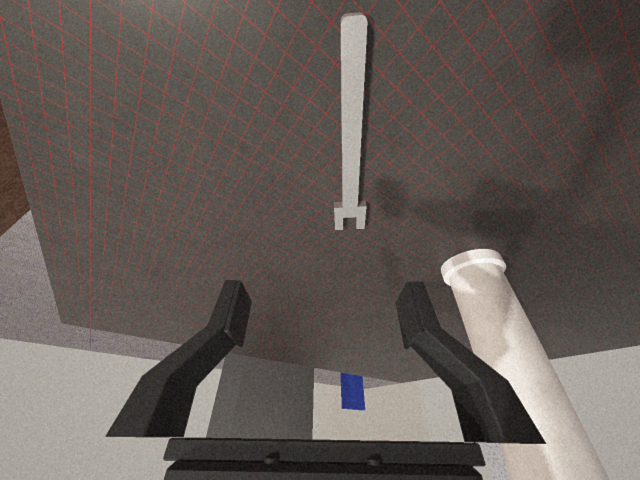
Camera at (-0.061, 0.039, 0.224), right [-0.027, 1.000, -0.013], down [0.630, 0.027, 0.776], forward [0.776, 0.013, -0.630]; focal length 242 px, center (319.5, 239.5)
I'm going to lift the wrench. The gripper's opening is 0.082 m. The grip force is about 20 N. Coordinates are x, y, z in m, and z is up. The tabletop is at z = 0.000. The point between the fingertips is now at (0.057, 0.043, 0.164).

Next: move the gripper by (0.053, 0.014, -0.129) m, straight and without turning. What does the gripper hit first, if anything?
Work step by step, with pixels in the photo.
Path of the gripper's tip: (323, 291) to (335, 202)
Height above the table: 0.164 m to 0.035 m
Nothing is in the way.
Answer: Nothing

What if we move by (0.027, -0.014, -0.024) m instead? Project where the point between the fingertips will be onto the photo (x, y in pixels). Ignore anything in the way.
(301, 277)

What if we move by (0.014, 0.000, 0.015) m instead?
(321, 329)
